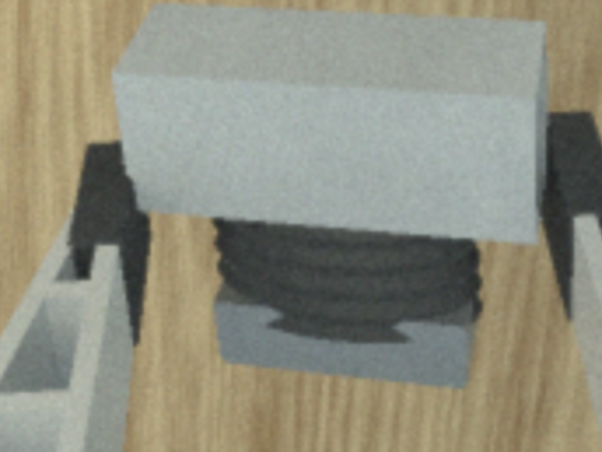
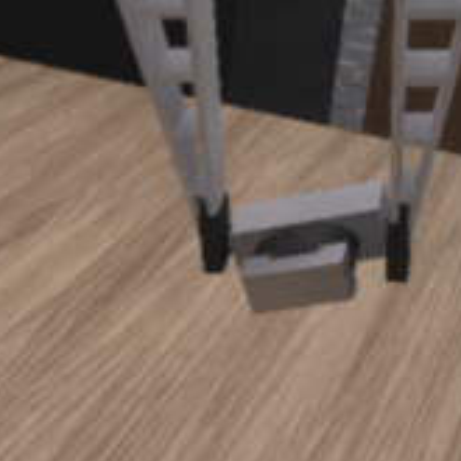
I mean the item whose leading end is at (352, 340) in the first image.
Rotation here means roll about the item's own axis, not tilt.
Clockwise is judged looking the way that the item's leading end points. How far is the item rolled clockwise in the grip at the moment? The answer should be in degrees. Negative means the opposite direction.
13

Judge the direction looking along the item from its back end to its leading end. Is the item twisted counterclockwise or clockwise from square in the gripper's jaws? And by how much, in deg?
Clockwise, 13 degrees

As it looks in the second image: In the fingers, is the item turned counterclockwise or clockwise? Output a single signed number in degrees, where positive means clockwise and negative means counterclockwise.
-13

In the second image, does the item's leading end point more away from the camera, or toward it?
Toward
